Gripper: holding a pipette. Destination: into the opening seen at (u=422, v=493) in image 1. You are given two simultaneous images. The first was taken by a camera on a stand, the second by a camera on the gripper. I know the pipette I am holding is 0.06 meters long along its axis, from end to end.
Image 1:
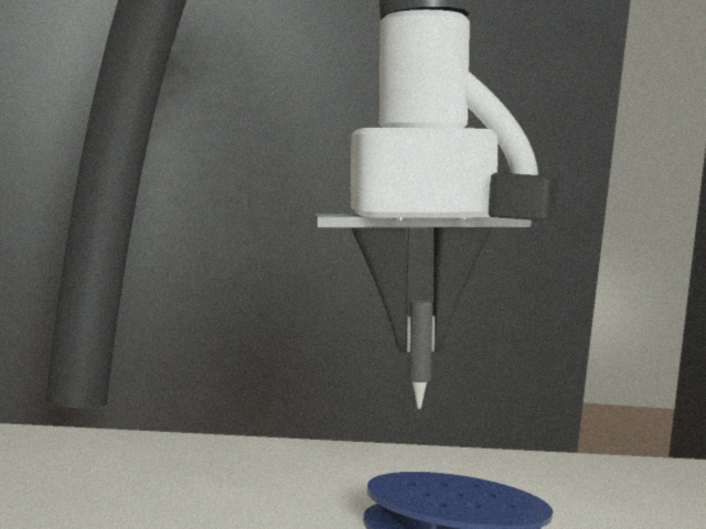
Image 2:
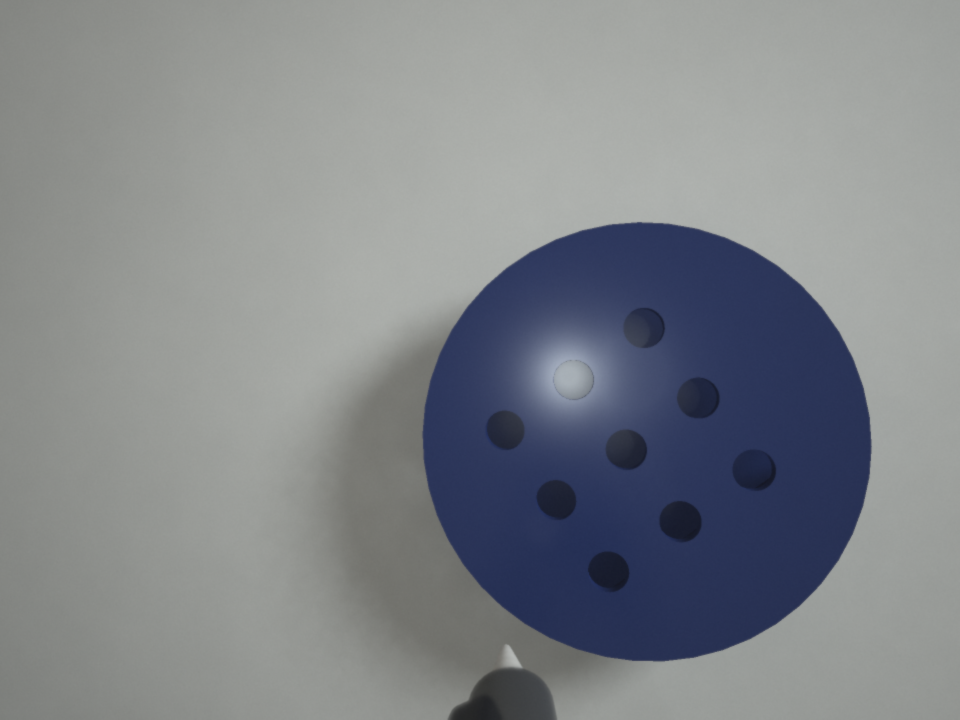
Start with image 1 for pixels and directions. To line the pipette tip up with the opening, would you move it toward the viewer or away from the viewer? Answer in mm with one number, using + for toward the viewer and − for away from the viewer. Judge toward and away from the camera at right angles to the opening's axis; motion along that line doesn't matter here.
36.6

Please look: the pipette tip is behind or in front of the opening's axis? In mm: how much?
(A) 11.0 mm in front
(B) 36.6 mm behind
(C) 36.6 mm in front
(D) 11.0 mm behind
B

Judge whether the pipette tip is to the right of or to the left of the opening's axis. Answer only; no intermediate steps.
Left

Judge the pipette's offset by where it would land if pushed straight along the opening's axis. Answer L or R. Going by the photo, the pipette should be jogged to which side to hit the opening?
R

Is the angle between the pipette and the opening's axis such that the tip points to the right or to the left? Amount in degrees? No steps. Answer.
Right, 6°

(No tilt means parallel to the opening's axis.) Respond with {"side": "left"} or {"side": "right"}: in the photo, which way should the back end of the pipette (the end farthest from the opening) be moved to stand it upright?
{"side": "right"}

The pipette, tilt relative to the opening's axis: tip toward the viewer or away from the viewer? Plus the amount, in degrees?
Away, 7°

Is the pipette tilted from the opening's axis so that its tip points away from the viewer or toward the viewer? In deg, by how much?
Away, 7°
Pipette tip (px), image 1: x=419, y=408
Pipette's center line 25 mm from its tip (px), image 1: x=419, y=364
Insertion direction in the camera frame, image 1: [-0.11, 0.99, 0.01]
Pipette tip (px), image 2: x=505, y=649
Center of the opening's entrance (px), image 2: x=680, y=521
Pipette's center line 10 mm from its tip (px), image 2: x=508, y=682
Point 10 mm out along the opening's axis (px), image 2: x=688, y=532
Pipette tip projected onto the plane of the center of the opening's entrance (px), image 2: x=522, y=578
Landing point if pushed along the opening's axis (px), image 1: x=411, y=475

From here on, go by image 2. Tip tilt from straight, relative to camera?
5° toward the camera.
